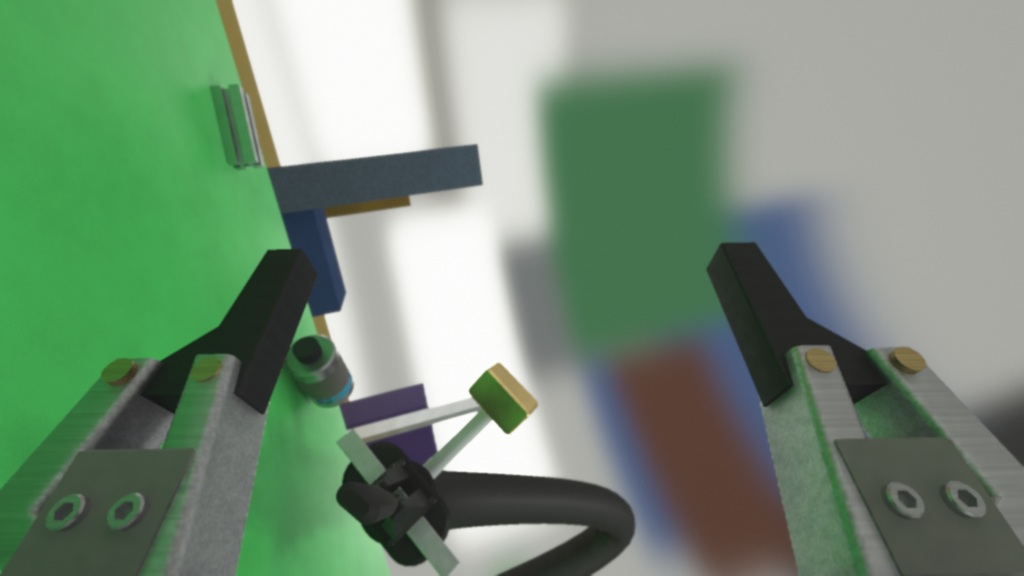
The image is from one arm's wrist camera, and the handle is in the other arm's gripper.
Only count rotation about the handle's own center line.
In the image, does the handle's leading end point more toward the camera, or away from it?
Toward
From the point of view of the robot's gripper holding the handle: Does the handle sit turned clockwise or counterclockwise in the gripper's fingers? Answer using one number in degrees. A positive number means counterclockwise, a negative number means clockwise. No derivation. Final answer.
-10.2
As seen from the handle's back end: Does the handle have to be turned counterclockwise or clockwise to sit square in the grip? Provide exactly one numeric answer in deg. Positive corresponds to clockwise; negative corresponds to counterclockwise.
-10.2
